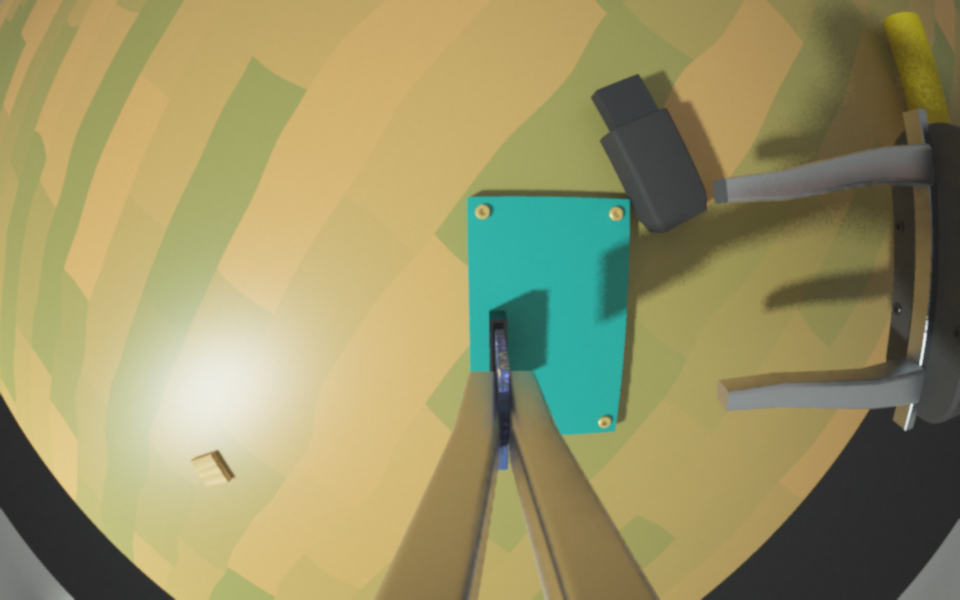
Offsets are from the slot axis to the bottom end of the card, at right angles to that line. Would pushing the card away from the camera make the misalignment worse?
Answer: No
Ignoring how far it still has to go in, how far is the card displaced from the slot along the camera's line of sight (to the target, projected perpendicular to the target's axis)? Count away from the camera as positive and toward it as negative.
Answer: -3.5 mm
